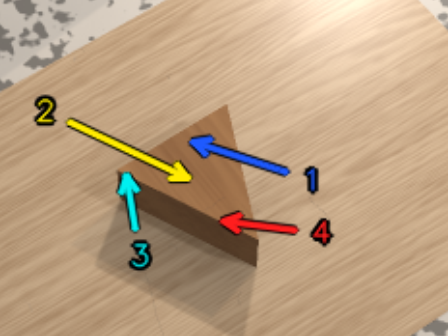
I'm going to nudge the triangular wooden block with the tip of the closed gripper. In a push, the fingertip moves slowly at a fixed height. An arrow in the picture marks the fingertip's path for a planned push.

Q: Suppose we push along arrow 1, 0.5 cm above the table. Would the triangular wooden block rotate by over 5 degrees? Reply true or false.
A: true
